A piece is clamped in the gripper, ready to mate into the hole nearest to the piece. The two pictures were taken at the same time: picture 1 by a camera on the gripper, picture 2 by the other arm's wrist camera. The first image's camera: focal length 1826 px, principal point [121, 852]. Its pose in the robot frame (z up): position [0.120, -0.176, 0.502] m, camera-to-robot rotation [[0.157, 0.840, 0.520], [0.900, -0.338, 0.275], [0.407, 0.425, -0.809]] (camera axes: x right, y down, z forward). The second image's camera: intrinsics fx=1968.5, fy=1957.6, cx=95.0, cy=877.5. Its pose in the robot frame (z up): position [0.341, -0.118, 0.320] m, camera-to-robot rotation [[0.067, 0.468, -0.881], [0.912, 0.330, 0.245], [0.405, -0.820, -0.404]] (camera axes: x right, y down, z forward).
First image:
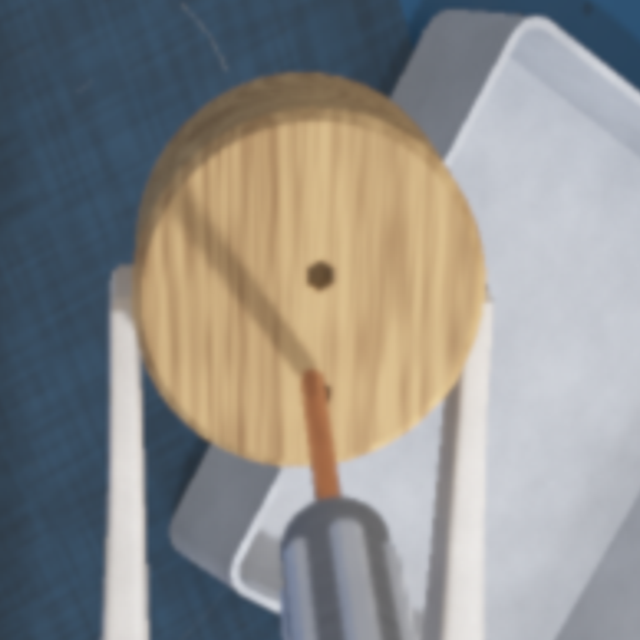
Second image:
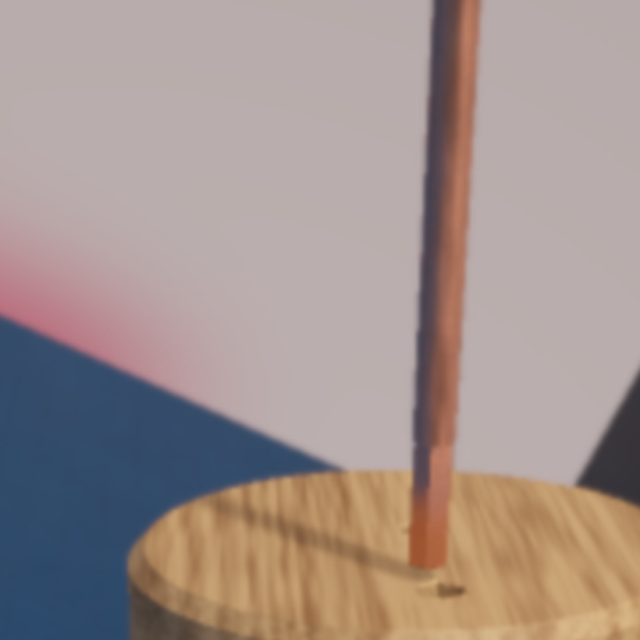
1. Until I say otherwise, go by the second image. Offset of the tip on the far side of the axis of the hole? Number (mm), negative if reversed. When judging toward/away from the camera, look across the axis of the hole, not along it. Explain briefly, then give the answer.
The second image: tip at [427, 562], hole at [440, 589]
The first image: tip at [311, 378], hole at [316, 394]
Let g be the gap along the axis, d the offset away from the second image's camera, and s the offset to the right in the second image
s ≈ -1.1 mm
In the second image it looks 2.0 mm out along the axis: 0.95 g + 0.32 d = 2.0
In the first image it looks -2.2 mm out along the axis: 0.3 g - 0.9 d + 0.32 s = -2.2
Solving: g = 1.3 mm, d = 2.5 mm
Answer: 2.5
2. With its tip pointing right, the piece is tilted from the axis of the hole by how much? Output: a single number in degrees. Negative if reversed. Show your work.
Tip at [427, 562]
30 mm back along its center line: [448, 163]
If it were straight, that would be at [446, 156]
The difference has a component of 2.3 px right
At about 14.49 px/mm, that's 2.3 / 14.49 = 0.2 mm
Its rear end leans asin(0.2 / 30) = 0° that way
Answer: 0
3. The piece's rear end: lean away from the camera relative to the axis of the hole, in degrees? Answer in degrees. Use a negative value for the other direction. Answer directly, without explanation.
-5
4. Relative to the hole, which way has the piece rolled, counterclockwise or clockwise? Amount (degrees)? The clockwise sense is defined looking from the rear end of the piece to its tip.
Can't tell exactly from this view: probably between 35 degrees clockwise and 3 degrees clockwise. I'd look again from closer, or from another side.
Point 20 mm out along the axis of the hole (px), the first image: [326, 442]
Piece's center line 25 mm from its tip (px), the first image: [322, 457]
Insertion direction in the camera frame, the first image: [0.03, -0.51, 0.86]
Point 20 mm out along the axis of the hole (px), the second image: [453, 325]
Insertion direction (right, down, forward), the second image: [0.03, 0.89, 0.45]
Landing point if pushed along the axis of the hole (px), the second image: [426, 579]
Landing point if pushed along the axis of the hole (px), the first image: [311, 376]
